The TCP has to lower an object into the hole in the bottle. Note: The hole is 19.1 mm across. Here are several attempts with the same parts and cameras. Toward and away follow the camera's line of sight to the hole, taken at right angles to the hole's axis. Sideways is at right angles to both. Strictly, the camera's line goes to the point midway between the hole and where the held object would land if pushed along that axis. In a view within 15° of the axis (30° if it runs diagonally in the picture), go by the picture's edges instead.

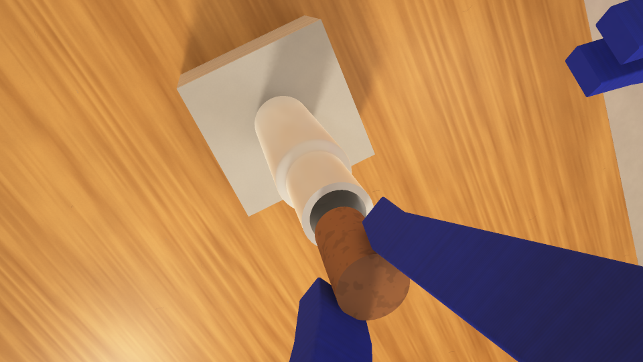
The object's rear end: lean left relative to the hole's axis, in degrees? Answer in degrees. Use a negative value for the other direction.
0.0
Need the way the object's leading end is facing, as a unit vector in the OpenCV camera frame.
[-0.21, -0.36, 0.91]
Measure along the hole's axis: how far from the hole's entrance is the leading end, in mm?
7.3 mm

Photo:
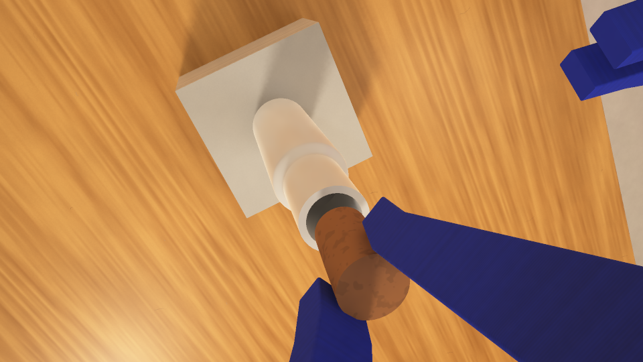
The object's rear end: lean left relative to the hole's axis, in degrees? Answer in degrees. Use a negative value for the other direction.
0.0
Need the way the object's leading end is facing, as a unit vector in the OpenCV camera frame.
[-0.21, -0.36, 0.91]
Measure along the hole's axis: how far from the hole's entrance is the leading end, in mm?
8.4 mm

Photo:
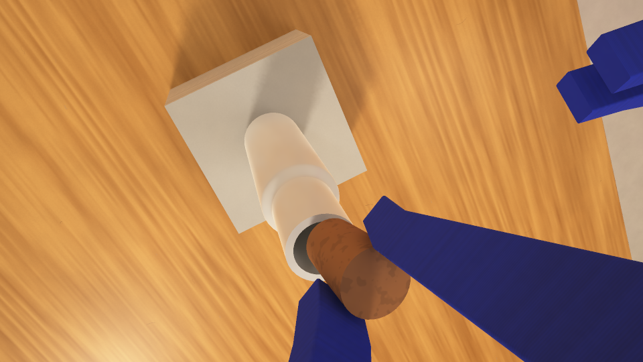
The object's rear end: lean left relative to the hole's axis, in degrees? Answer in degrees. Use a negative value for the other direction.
-9.8
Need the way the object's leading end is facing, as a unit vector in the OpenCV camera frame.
[-0.32, -0.19, 0.93]
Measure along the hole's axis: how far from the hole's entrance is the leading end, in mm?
1.8 mm

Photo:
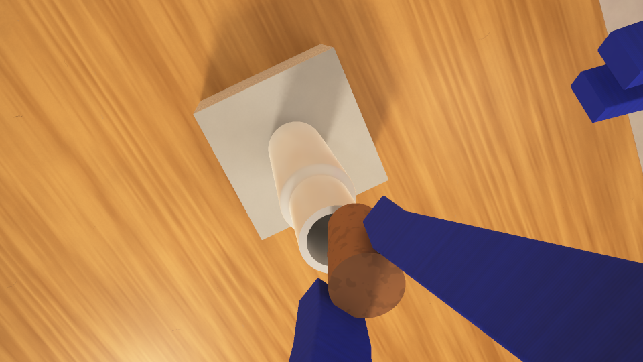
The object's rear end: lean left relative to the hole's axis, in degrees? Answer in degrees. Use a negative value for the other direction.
8.0
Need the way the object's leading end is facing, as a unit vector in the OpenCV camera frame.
[-0.03, -0.38, 0.92]
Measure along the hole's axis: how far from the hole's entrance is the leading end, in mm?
5.5 mm

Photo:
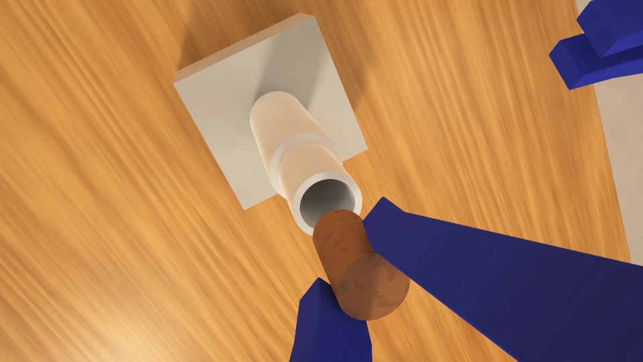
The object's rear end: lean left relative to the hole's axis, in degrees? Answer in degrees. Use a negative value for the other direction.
-2.3
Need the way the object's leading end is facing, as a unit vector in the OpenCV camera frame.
[-0.24, -0.32, 0.92]
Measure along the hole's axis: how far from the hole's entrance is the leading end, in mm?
14.0 mm

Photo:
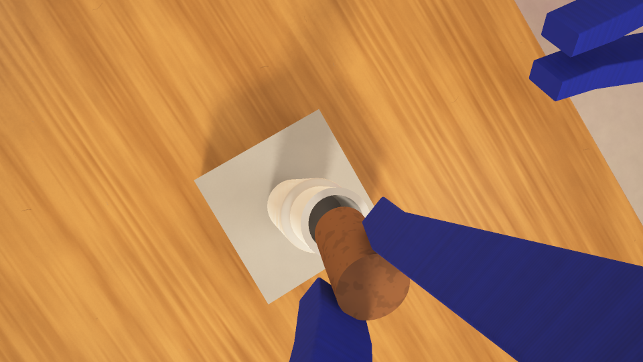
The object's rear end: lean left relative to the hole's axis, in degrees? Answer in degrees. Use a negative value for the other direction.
-3.5
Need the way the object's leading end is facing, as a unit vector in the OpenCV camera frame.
[-0.21, -0.36, 0.91]
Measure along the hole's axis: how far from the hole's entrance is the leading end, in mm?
Can't tell exactly when looking along the axis: probably 0 to 16 mm. A side view would settle it.

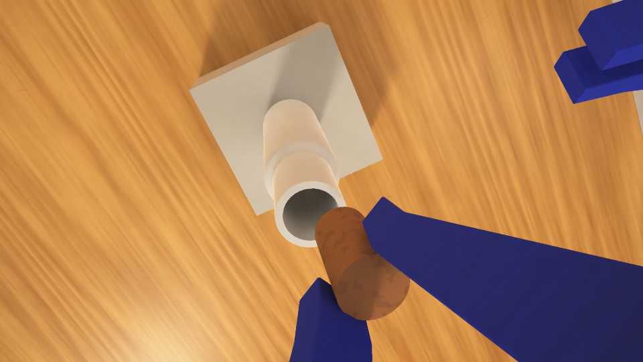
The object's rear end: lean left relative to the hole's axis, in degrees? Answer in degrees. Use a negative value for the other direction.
-5.7
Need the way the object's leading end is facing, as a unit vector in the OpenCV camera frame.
[-0.21, -0.36, 0.91]
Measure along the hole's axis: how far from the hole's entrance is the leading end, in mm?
12.5 mm

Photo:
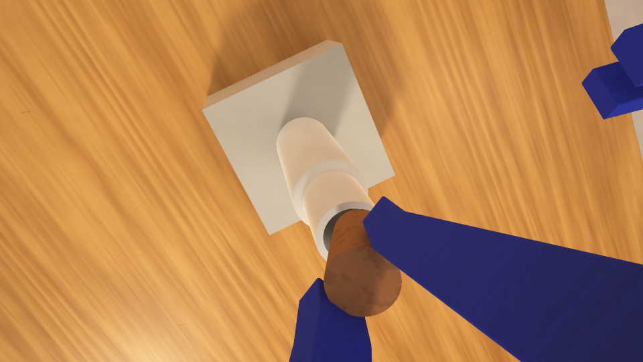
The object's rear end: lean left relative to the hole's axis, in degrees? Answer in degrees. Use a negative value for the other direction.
9.9
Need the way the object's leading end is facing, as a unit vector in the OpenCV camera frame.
[0.07, -0.28, 0.96]
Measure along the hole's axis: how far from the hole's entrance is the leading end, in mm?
7.2 mm
